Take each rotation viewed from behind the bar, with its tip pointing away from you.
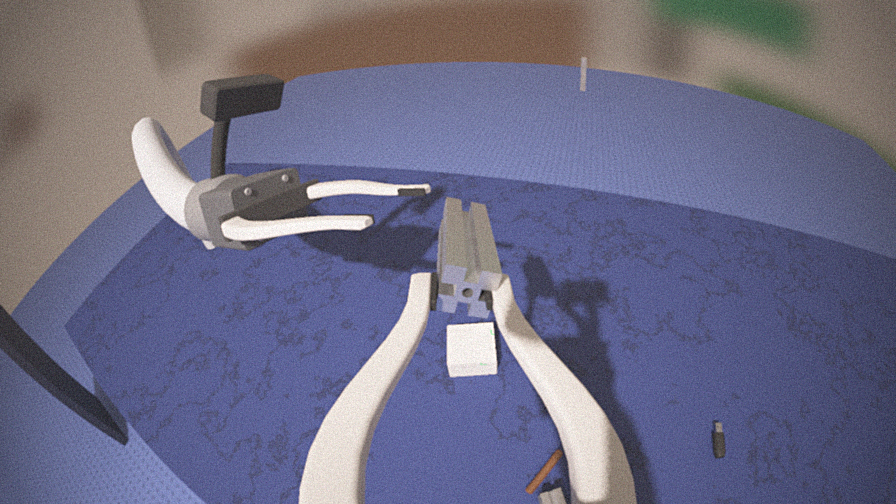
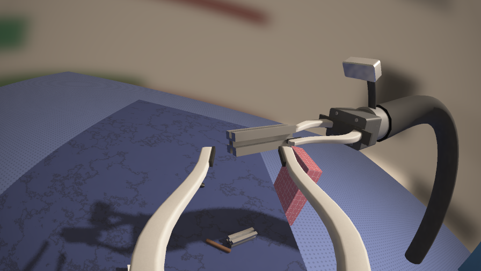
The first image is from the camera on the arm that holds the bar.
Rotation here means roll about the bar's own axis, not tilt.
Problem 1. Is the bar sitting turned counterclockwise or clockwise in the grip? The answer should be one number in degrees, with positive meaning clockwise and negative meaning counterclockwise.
11.9
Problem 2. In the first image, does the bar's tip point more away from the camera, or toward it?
away
